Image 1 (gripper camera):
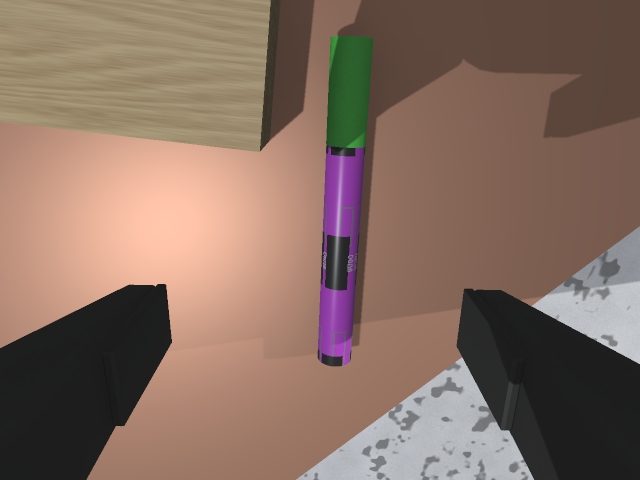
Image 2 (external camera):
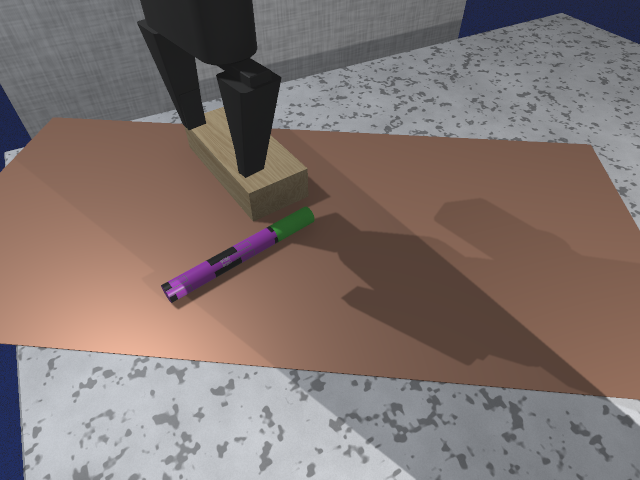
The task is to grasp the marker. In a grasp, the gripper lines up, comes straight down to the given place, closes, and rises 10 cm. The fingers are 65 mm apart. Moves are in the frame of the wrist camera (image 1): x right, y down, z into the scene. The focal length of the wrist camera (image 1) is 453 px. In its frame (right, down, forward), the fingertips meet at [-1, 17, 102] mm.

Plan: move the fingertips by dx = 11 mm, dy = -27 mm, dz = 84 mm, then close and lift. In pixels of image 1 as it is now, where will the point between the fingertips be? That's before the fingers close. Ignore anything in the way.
[344, 215]

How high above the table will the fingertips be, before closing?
16 mm

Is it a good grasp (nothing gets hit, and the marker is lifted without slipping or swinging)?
No.
